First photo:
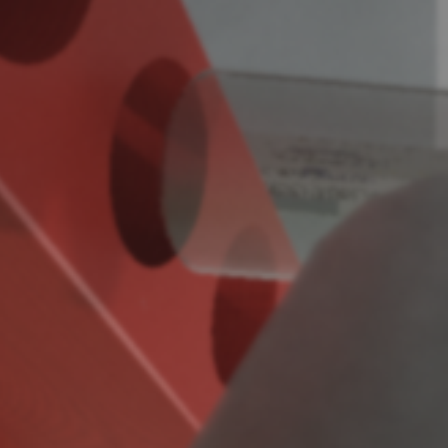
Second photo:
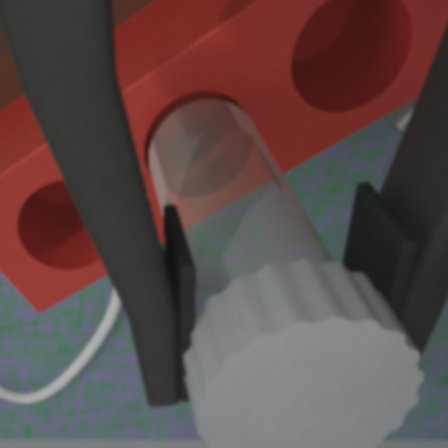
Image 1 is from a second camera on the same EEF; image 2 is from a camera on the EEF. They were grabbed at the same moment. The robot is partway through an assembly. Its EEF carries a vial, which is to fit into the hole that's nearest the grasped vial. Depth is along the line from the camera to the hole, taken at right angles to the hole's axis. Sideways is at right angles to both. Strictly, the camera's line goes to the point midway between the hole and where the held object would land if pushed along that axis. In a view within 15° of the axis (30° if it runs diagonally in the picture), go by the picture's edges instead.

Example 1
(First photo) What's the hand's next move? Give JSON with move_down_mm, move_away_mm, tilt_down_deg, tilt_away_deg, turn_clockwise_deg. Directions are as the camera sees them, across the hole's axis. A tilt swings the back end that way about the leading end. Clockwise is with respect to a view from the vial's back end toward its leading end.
{"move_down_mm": -0.4, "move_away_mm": 0.8, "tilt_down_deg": 0, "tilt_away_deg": 0, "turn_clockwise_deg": 0}

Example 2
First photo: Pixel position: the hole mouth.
[163, 163]

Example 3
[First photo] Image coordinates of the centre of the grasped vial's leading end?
[202, 170]

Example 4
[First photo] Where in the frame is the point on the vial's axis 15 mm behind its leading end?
[330, 181]

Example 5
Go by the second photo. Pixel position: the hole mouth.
[198, 147]

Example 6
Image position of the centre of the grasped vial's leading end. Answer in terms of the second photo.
[202, 152]

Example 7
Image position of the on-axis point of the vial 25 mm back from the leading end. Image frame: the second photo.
[225, 208]

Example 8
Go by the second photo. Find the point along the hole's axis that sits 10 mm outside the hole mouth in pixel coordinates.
[206, 166]

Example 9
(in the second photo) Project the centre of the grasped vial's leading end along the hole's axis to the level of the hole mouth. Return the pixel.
[198, 143]

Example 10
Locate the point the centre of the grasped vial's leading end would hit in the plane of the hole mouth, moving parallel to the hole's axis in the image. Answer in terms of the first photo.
[160, 166]
